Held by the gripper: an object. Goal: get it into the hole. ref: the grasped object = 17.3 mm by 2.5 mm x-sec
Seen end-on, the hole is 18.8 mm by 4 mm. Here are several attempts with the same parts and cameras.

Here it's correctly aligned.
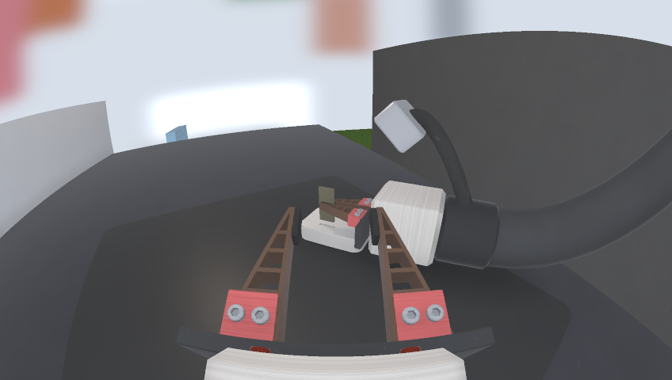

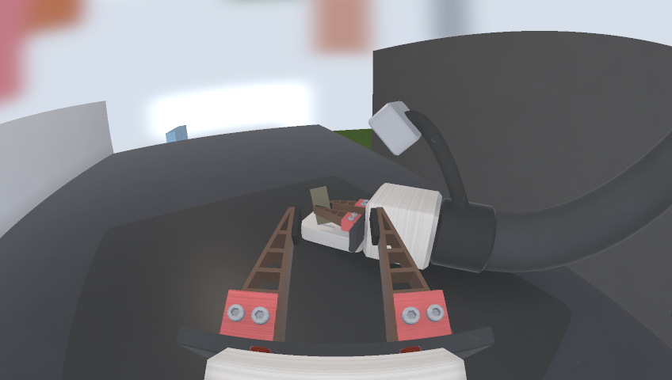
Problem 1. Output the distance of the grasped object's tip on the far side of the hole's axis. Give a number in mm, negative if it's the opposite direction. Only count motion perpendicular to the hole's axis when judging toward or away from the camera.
-7.2
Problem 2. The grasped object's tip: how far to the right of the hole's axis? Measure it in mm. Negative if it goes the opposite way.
-1.9

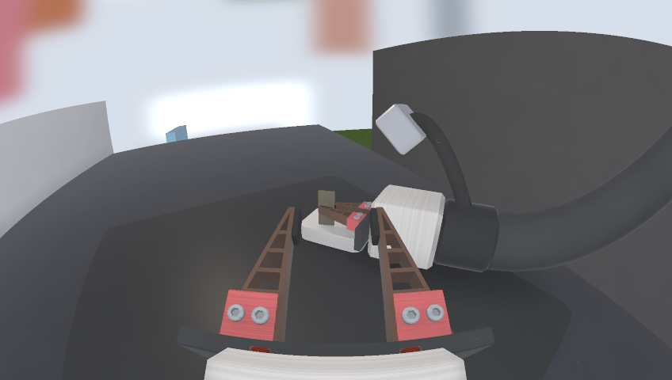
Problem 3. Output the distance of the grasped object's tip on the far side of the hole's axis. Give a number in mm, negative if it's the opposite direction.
-2.3
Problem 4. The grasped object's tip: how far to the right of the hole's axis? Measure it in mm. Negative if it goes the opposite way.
-0.9

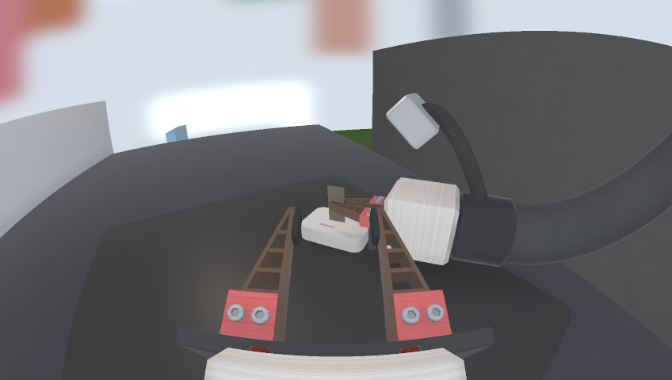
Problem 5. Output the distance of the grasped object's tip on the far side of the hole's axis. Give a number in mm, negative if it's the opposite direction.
-8.8
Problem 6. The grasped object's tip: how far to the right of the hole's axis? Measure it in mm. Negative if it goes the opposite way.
11.0

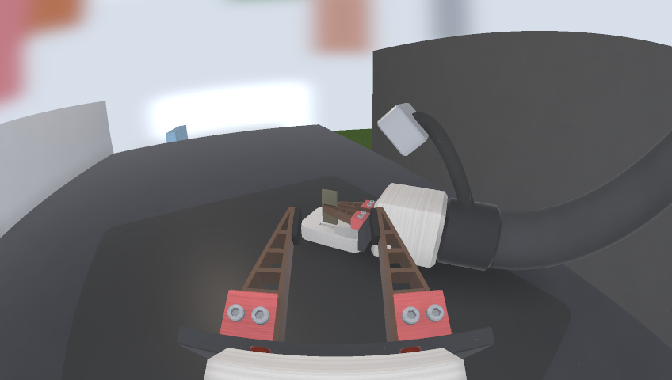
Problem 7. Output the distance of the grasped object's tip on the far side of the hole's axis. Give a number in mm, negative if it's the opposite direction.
0.2
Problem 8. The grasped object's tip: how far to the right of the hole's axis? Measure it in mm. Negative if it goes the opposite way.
3.0

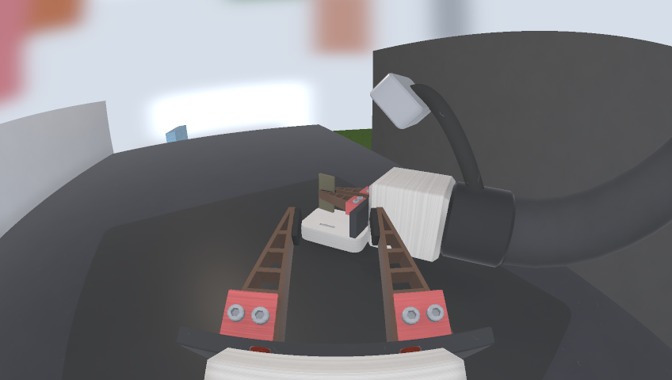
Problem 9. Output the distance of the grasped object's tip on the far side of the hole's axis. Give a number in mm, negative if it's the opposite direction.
-10.5
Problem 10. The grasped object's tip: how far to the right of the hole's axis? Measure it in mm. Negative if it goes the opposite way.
-0.3

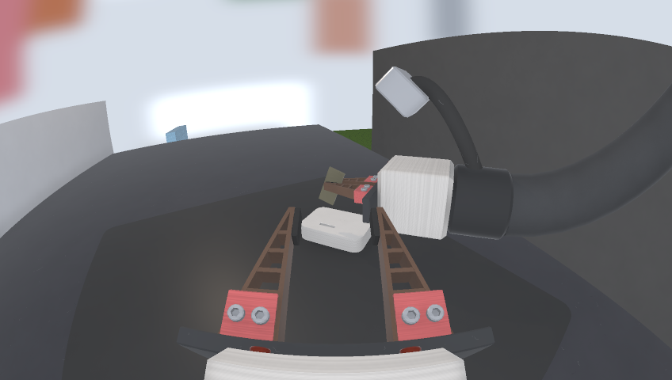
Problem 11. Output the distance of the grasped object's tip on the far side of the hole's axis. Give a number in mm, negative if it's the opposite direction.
2.1
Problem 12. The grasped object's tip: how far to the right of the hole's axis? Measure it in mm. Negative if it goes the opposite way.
-0.7

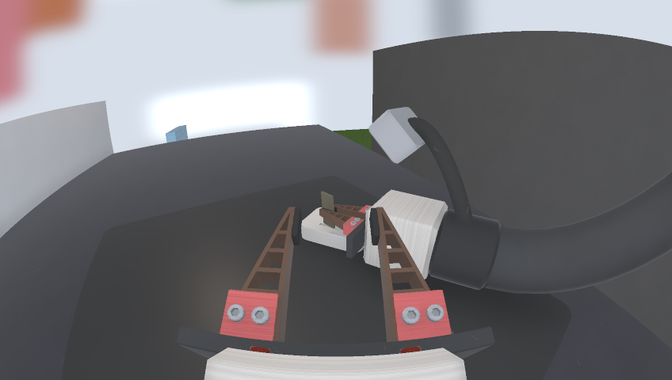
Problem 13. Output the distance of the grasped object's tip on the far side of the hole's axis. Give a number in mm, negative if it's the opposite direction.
-1.1
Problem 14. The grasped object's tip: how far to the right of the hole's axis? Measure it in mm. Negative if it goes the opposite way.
2.2
